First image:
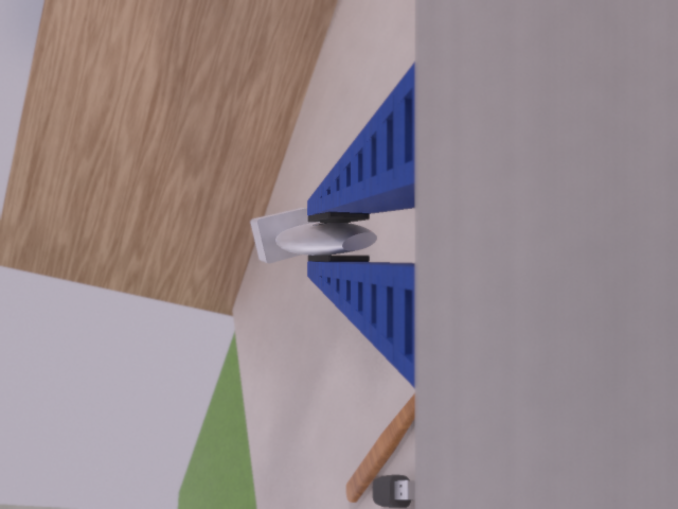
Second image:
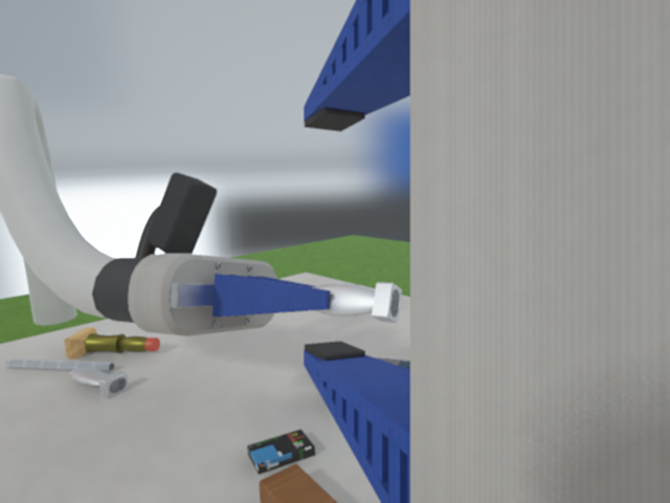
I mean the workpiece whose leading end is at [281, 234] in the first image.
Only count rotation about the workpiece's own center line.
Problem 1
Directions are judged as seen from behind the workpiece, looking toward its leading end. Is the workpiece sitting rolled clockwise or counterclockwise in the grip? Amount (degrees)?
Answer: counterclockwise, 15°
